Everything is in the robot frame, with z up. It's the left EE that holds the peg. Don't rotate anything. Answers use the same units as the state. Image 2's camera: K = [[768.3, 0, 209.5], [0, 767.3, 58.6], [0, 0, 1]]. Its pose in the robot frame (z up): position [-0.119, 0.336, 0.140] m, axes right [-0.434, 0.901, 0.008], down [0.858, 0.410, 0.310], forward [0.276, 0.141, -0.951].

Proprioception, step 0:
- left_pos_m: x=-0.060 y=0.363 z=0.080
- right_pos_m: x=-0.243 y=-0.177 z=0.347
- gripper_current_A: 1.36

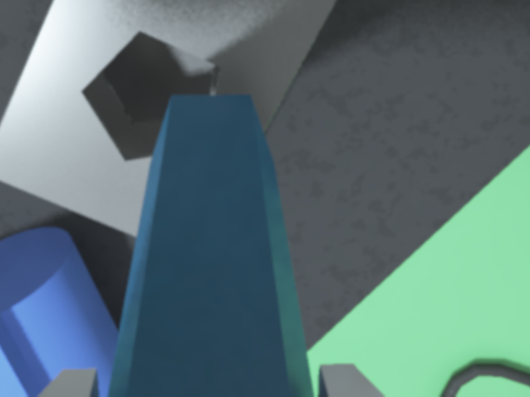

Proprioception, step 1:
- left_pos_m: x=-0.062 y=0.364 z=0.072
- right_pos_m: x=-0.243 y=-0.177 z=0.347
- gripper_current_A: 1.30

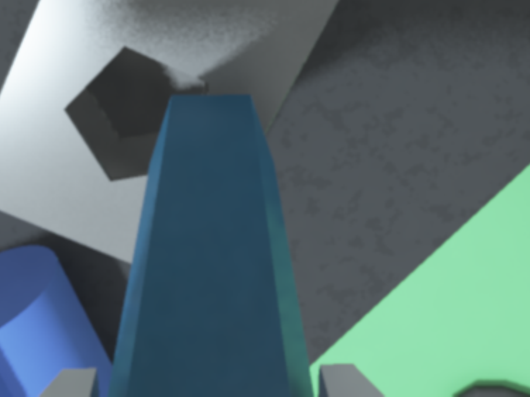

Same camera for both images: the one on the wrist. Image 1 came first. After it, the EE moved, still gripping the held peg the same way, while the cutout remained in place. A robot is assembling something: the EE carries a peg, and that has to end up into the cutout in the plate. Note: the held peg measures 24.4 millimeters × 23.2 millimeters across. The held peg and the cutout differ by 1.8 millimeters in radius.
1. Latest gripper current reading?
1.30 A
